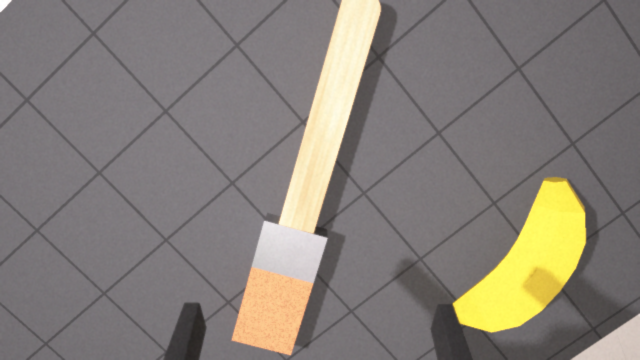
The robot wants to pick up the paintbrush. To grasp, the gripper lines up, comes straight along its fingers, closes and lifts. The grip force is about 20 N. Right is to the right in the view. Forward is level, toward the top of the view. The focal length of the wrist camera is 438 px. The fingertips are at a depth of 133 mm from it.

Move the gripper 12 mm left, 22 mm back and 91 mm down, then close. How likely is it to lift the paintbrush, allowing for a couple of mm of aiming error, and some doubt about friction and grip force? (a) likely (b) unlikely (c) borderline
c

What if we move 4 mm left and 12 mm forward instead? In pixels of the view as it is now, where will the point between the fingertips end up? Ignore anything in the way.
(305, 281)

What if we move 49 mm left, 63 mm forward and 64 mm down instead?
(199, 94)

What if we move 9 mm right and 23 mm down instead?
(343, 281)

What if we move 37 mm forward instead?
(318, 199)

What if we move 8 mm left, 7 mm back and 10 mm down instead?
(295, 320)
